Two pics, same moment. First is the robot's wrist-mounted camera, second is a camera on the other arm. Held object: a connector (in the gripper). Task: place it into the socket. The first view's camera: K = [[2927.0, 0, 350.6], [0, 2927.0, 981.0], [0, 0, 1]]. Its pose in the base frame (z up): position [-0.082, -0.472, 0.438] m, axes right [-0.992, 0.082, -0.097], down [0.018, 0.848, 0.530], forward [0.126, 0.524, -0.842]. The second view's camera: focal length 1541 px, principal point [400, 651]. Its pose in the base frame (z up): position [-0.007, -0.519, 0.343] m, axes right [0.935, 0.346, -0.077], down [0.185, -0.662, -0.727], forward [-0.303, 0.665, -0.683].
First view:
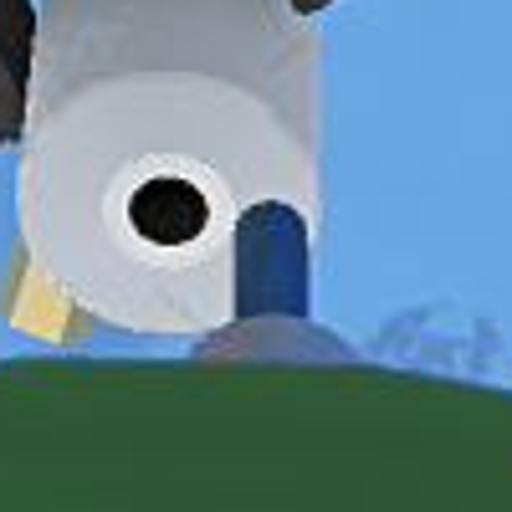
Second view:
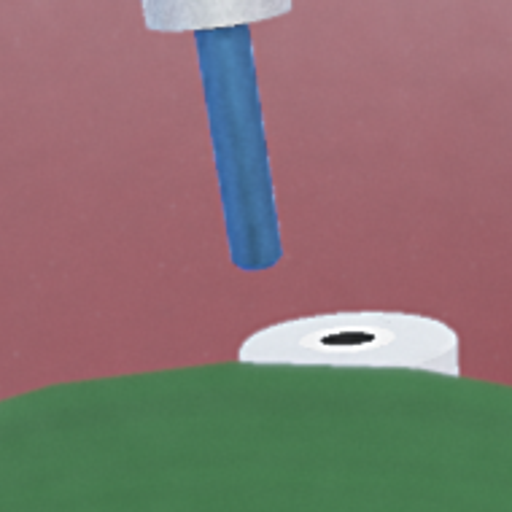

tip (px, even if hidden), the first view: [270, 229]
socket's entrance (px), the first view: [168, 211]
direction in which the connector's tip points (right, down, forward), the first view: [-0.03, -0.68, 0.73]
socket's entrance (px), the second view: [347, 339]
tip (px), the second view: [258, 265]
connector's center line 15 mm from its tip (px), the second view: [226, 60]
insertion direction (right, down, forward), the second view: [0.06, 0.89, 0.44]
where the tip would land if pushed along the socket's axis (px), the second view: [265, 343]
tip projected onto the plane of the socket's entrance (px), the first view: [271, 166]

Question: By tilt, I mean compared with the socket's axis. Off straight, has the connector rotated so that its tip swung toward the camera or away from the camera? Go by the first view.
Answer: Away from the camera

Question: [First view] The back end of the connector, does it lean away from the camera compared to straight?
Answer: No

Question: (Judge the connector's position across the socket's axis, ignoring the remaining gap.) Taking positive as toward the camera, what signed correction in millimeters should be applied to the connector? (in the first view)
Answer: -3.2 mm

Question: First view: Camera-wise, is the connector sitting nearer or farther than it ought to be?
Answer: nearer

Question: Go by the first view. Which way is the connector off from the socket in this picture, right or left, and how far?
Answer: Right, 5.6 mm

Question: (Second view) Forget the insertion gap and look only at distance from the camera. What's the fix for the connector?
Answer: Move it toward the camera.

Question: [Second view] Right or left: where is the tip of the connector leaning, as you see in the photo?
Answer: right

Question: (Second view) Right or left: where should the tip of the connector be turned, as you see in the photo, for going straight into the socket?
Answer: left
